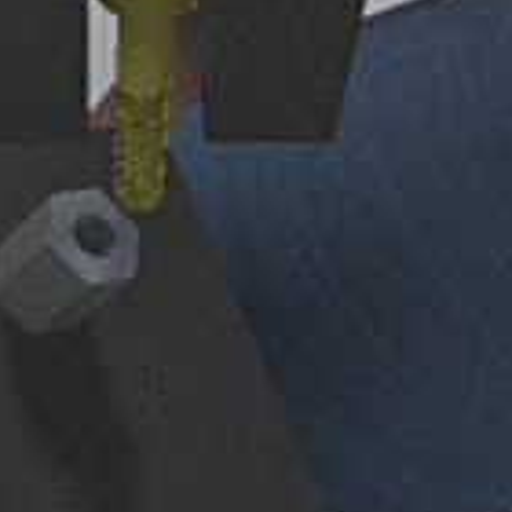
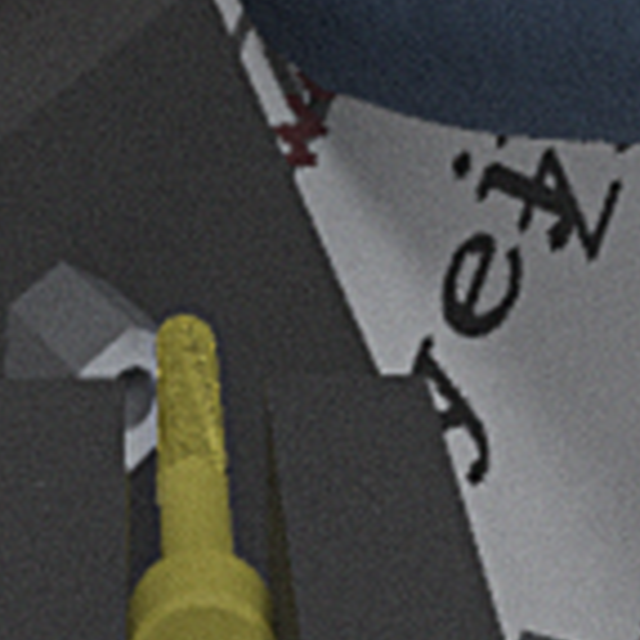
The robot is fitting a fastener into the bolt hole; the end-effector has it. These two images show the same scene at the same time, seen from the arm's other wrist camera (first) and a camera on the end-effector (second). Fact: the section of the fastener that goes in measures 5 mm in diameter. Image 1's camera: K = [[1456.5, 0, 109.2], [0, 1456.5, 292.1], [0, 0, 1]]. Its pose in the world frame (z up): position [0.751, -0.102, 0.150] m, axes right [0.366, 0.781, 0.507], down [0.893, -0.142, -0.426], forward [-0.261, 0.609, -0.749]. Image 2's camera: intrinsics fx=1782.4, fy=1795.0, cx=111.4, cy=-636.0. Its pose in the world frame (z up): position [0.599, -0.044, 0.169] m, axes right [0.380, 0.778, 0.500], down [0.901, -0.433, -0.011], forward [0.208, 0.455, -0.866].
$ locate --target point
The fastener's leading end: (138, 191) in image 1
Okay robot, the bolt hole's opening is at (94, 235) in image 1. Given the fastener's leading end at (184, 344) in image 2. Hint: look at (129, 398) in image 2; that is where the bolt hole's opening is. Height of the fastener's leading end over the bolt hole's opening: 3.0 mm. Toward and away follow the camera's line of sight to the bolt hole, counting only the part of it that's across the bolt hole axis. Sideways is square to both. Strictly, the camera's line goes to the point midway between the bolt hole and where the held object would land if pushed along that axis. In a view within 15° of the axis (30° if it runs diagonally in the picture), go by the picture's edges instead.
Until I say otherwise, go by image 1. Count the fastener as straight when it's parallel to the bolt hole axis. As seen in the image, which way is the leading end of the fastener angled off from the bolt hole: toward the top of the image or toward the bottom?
bottom
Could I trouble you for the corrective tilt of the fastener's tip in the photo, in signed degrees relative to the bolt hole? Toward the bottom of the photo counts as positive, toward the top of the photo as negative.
-23°
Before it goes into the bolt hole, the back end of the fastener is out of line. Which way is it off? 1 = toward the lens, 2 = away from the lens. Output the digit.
1
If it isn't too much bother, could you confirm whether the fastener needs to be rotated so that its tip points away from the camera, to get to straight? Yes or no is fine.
No
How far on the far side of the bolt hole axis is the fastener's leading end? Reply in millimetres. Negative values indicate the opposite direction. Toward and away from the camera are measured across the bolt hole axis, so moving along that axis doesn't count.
6.0
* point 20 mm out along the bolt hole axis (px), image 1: (203, 135)
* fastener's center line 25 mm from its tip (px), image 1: (143, 34)
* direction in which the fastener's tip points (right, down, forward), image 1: [0.00, 0.49, 0.87]
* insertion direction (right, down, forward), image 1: [-0.51, 0.43, 0.75]
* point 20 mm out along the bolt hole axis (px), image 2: (269, 534)
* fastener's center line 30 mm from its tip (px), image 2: (200, 599)
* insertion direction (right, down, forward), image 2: [-0.50, 0.01, 0.87]
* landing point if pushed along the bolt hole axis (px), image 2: (165, 327)
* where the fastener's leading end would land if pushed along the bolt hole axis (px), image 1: (123, 205)
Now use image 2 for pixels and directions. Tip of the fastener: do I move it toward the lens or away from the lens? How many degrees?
Toward the lens, 22°
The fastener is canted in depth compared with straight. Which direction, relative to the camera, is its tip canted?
Away from the camera
